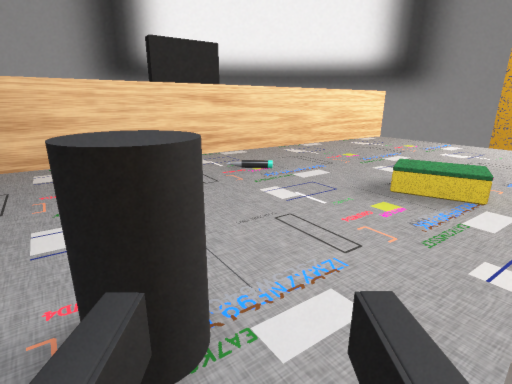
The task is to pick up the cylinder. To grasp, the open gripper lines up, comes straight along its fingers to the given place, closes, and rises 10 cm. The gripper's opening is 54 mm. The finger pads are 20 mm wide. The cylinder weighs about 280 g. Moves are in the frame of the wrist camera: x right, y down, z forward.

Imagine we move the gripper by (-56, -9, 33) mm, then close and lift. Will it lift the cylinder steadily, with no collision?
No.

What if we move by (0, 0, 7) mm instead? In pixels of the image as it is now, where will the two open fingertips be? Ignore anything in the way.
(156, 314) and (342, 312)
